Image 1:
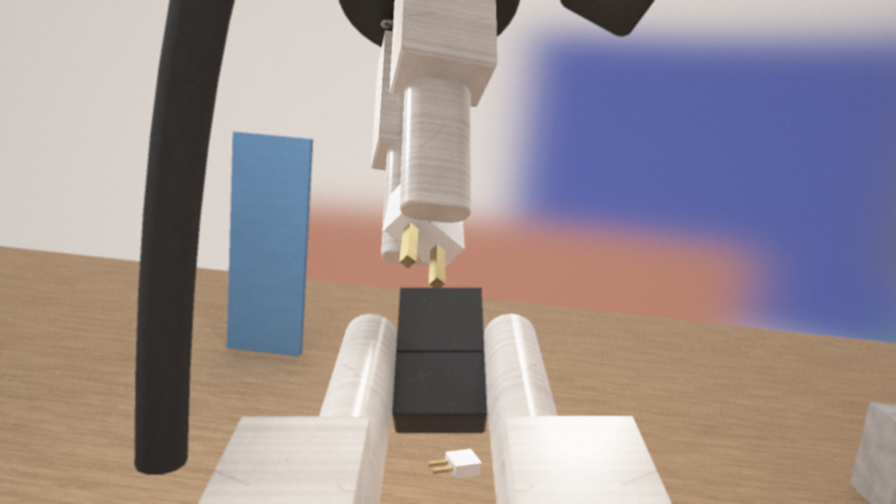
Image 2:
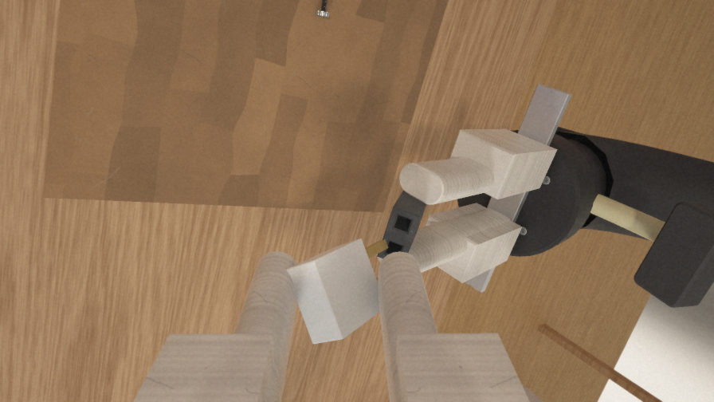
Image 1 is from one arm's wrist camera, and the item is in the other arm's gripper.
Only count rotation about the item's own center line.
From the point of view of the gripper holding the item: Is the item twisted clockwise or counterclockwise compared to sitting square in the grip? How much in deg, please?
counterclockwise, 26 deg
